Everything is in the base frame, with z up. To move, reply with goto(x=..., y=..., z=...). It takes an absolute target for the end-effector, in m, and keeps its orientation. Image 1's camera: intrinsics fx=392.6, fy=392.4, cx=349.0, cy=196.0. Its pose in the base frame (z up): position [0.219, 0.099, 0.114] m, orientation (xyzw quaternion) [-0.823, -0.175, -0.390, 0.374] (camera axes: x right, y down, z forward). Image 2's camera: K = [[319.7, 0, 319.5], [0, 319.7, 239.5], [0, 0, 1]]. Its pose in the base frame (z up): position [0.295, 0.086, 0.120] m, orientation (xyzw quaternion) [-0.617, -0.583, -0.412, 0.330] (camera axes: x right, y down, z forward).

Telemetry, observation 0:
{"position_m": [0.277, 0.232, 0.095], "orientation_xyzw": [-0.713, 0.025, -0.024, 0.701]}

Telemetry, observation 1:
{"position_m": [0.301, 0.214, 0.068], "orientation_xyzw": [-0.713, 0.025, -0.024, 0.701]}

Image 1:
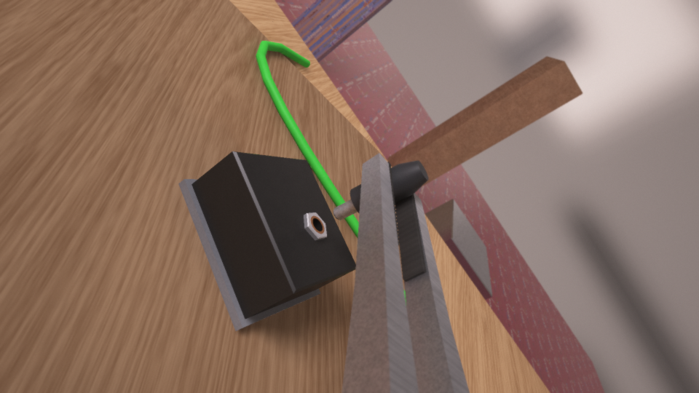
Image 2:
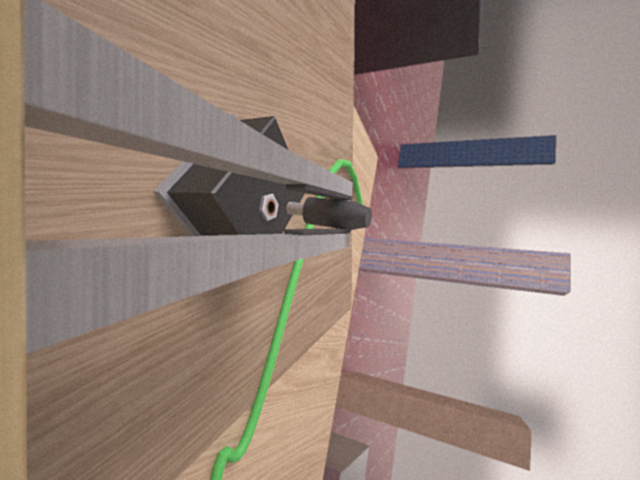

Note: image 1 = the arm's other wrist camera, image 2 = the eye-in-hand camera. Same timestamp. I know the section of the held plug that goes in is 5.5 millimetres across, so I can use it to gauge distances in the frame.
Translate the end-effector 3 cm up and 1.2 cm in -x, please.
goto(x=0.289, y=0.214, z=0.098)
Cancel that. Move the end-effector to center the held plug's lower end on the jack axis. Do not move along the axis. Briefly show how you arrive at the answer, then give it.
Now at [0.301, 0.214, 0.068]
Move by [0.000, 0.001, 0.000]
x: 0.301 + 0.000 = 0.301
y: 0.214 + 0.001 = 0.215
z: 0.068 + 0.000 = 0.068
=> goto(x=0.301, y=0.215, z=0.068)
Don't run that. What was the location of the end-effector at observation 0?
[0.277, 0.232, 0.095]
